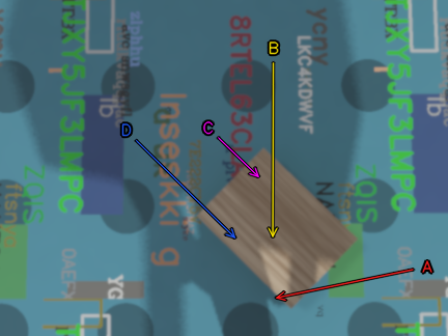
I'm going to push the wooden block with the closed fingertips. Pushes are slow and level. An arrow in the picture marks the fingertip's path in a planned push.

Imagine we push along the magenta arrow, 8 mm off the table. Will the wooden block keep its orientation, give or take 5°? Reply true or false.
false
